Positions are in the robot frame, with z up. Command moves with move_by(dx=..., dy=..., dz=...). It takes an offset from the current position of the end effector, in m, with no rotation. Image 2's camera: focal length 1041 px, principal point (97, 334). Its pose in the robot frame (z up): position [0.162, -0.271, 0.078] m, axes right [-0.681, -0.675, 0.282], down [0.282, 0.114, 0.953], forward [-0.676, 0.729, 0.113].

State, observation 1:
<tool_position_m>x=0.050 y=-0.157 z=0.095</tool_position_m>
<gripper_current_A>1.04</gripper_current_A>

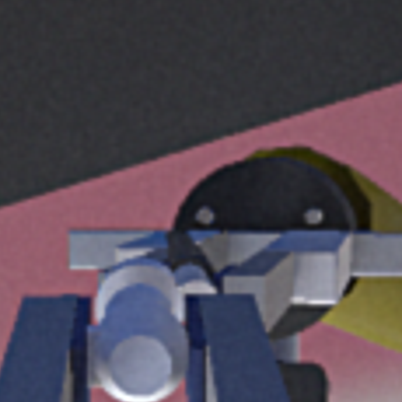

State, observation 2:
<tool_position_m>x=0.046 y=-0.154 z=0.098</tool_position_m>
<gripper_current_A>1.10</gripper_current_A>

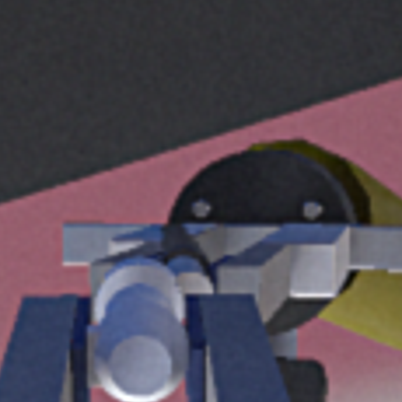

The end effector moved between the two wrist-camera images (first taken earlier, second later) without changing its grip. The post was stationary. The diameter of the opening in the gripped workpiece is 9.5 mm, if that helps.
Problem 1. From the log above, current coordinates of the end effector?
x=0.046 y=-0.154 z=0.098

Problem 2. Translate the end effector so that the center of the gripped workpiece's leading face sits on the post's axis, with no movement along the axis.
move_by(dx=-0.007, dy=-0.007, dz=0.002)

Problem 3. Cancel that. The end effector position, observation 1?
x=0.050 y=-0.157 z=0.095
